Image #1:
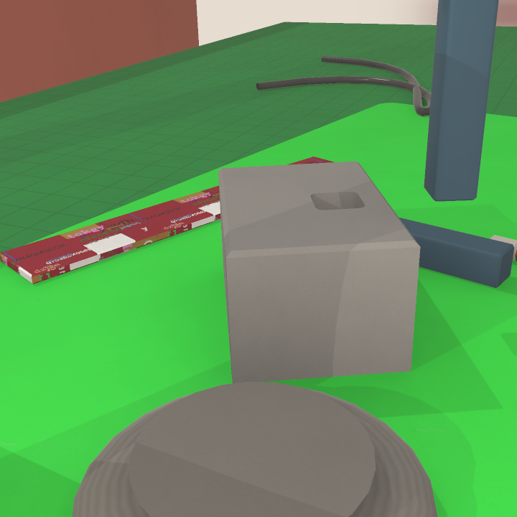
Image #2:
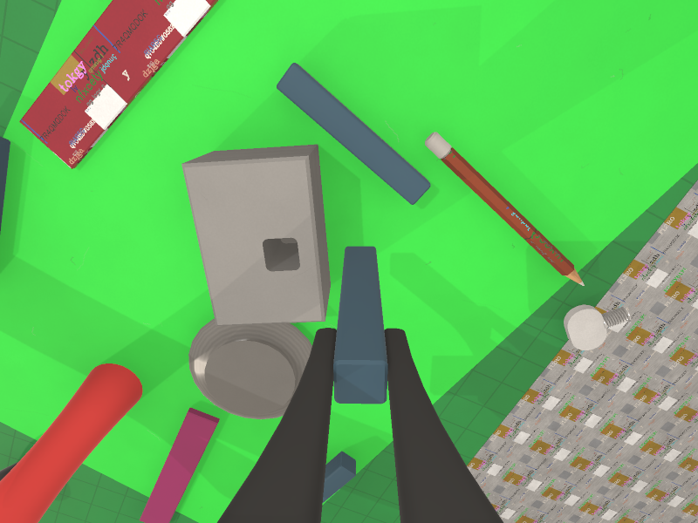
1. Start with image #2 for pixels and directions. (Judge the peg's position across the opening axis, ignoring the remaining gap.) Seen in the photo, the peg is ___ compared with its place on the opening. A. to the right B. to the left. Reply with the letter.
A
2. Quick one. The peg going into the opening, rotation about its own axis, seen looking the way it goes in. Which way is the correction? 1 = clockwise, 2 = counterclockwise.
2
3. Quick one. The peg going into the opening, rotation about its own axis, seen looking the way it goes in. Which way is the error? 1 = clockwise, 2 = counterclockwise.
1
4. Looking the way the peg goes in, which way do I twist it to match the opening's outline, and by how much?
Counterclockwise, 3°
